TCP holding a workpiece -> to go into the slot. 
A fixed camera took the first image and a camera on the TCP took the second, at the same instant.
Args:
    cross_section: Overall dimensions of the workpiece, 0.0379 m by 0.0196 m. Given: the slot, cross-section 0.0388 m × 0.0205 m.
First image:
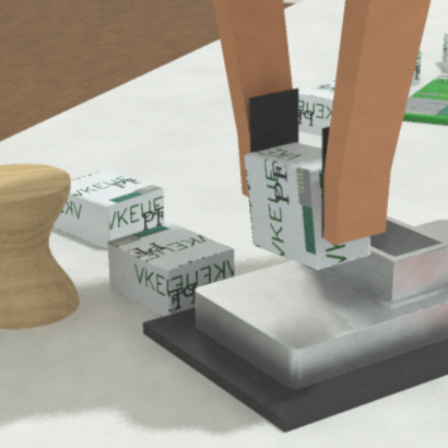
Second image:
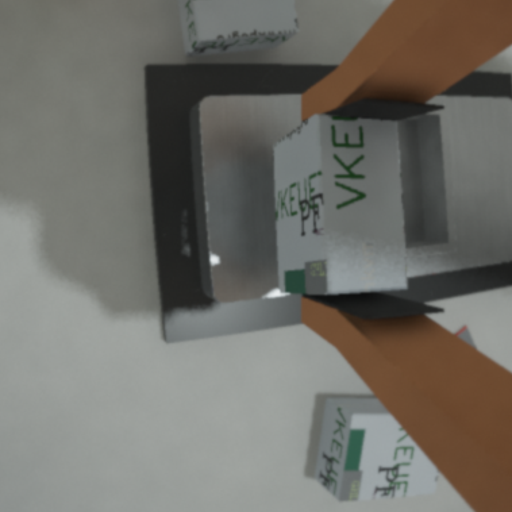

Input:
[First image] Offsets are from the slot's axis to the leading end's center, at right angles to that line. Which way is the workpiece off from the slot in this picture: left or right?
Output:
left

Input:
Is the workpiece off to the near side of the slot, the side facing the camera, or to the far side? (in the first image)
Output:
near

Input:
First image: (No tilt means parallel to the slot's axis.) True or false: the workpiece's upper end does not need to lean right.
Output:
false

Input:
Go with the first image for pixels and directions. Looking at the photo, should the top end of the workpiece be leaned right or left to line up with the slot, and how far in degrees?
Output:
Right, 6°

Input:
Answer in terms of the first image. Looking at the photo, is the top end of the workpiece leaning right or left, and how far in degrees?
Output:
Left, 6°

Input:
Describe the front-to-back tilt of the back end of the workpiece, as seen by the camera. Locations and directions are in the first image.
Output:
Leaning away from the camera

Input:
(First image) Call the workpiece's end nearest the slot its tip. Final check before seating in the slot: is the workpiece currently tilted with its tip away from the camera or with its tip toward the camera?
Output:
It is tilted with its tip 5° toward the camera.
